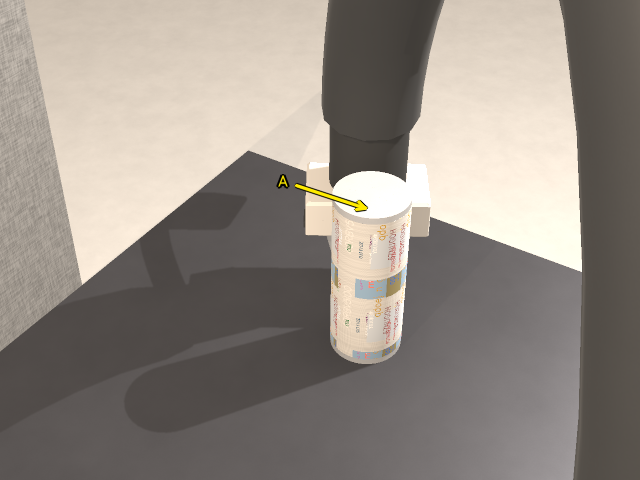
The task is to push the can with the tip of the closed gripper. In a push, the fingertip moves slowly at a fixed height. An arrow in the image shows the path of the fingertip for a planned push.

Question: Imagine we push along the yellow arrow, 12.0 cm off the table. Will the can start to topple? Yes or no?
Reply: Yes
